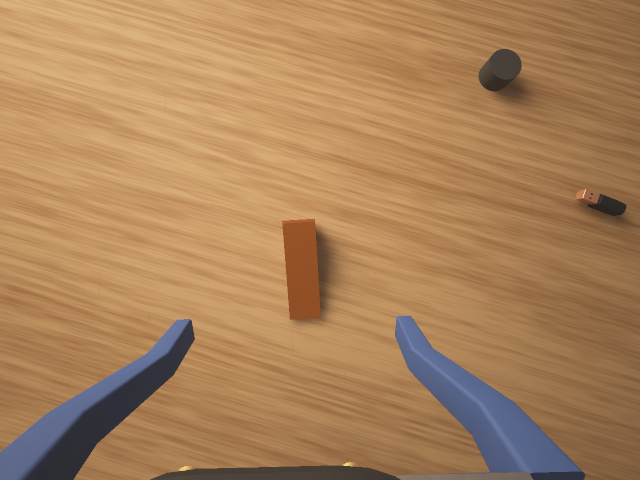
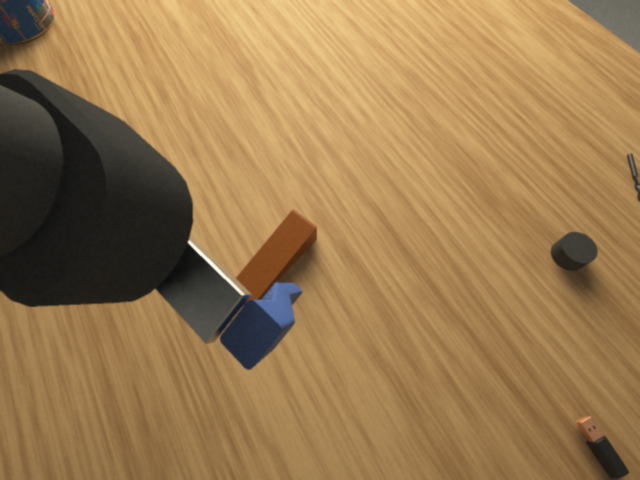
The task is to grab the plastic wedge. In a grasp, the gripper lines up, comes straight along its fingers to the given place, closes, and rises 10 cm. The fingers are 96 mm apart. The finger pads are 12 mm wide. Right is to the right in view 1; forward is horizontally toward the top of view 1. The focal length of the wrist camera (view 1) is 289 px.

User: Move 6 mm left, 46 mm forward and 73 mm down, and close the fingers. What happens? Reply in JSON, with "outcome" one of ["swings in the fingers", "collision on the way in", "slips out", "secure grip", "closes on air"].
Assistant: {"outcome": "secure grip"}

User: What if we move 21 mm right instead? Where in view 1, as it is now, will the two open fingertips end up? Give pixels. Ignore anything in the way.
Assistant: [237, 329] and [439, 326]

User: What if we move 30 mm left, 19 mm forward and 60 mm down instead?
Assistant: [188, 281] and [328, 279]

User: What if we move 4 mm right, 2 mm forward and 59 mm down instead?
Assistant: [235, 307] and [376, 305]

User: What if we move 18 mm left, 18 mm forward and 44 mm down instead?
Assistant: [195, 284] and [347, 282]
